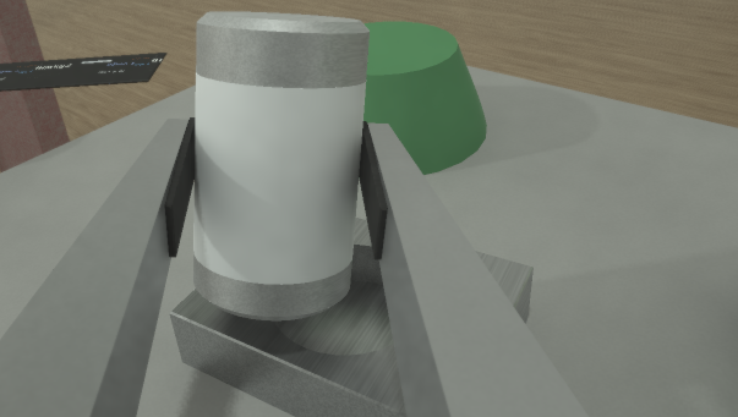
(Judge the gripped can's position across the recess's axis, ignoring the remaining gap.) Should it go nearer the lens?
No
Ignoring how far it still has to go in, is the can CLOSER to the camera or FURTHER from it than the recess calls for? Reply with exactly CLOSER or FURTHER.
CLOSER
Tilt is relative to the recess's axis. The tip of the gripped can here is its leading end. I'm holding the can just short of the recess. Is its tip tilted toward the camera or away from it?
Toward the camera.
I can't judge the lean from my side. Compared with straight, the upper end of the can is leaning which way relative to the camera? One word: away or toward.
away
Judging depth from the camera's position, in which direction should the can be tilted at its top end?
Toward the camera's position
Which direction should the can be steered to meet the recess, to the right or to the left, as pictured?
It should be steered to the right.
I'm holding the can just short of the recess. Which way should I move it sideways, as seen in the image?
Right.
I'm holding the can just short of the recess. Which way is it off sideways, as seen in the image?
Left.
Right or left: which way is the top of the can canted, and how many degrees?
Right, 9 degrees
